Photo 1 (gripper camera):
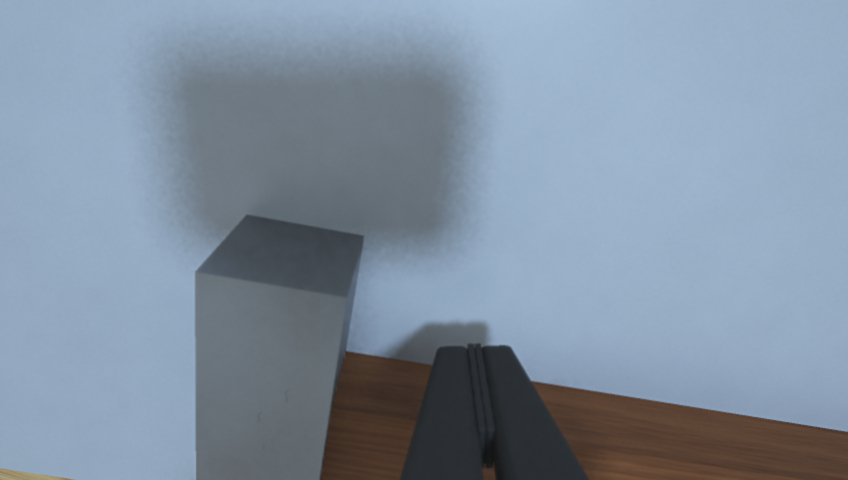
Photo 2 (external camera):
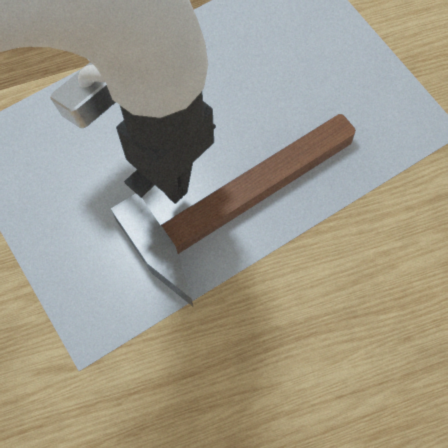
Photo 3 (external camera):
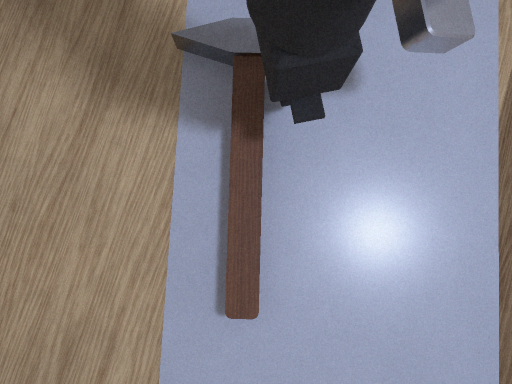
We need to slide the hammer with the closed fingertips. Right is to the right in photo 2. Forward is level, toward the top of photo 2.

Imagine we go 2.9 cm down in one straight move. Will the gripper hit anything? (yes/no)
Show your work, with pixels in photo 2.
Path of the gripper's tip: (178, 195) to (180, 206)
Height above the table: 1.8 cm to -1.1 cm
After 1.9 cm, a finger hits the table at (176, 199).
Answer: yes
